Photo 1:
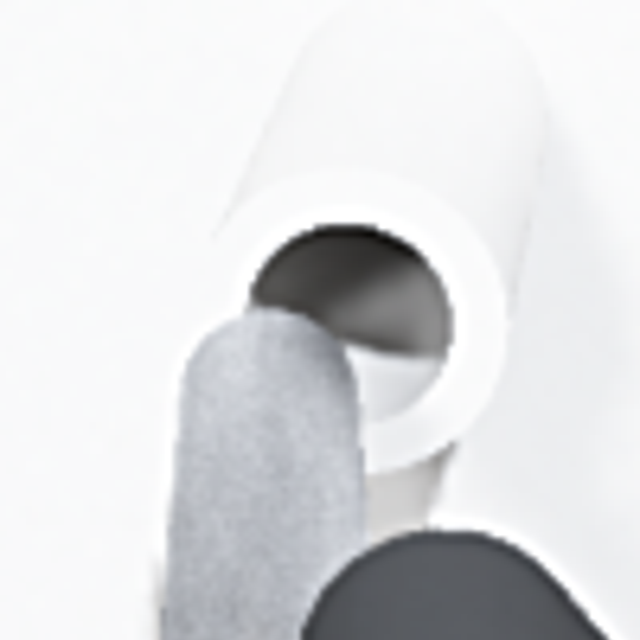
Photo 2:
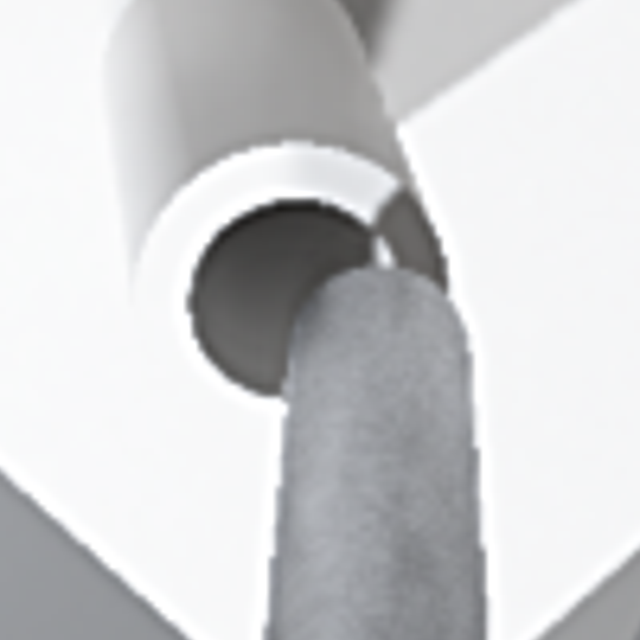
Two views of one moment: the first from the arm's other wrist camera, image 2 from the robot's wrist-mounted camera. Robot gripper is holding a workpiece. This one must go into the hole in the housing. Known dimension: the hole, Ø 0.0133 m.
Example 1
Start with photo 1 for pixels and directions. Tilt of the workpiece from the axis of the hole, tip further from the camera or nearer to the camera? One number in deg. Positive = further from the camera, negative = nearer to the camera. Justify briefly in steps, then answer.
Tip at [268, 398]
30 mm back along its center line: [268, 580]
If it were straight, that would be at [195, 598]
The difference has a component of 38.7 px nearer to the camera
At about 17.11 px/mm, that's 38.7 / 17.11 = 2.3 mm
Its back end leans asin(2.3 / 30) = 4° that way, so its tip points further from the camera
Final answer: 4
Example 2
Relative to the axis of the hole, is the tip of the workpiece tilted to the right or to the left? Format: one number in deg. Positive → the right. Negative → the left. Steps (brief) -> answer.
Tip at [268, 398]
30 mm back along its center line: [268, 580]
If it were straight, that would be at [195, 598]
The difference has a component of 63.1 px to the right
At about 18.82 px/mm, that's 63.1 / 18.82 = 3.4 mm
Its back end leans asin(3.4 / 30) = 7° that way, so its tip points to the left
Final answer: -7
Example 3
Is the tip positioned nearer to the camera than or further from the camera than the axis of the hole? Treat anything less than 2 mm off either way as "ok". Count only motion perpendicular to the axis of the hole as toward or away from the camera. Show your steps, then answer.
Photo 1: tip at [268, 398], hole at [348, 324]
Photo 2: tip at [380, 355], hole at [293, 301]
Let g be the gap along the axis, d the offset away from photo 1's camera, and s the offset to the right in photo 1
s ≈ -3.2 mm
In photo 1 it looks 5.7 mm out along the axis: 0.35 g + 0.94 d + 0.02 s = 5.7
In photo 2 it looks 4.5 mm out along the axis: 0.35 g - 0.28 d - 0.89 s = 4.5
Solving: g = 7.4 mm, d = 3.4 mm
Final answer: further
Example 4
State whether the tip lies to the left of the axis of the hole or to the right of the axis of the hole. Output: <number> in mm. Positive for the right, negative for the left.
-3.2
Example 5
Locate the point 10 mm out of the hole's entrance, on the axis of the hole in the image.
[330, 380]
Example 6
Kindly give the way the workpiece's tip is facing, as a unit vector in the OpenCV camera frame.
[0.00, -0.47, 0.88]
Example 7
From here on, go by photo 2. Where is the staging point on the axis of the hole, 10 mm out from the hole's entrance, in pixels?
[309, 359]
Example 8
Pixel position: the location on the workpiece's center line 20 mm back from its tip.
[379, 467]
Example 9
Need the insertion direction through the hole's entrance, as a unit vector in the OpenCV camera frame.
[-0.12, -0.52, 0.85]
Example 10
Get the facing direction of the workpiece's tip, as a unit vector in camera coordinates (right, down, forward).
[0.00, -0.47, 0.88]
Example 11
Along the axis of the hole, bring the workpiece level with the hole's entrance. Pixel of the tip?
[366, 312]
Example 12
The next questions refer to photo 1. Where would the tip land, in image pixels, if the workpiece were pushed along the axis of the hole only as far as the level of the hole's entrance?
[283, 356]
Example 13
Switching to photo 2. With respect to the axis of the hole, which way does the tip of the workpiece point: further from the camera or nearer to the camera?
further
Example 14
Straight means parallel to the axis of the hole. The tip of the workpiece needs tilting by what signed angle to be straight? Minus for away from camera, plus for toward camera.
+5°
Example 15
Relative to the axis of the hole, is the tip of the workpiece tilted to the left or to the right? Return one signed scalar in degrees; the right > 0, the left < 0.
6
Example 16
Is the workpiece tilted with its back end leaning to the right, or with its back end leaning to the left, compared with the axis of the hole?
left
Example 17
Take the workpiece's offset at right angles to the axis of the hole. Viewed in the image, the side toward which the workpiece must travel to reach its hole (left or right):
Left
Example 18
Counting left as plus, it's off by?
-4.2 mm
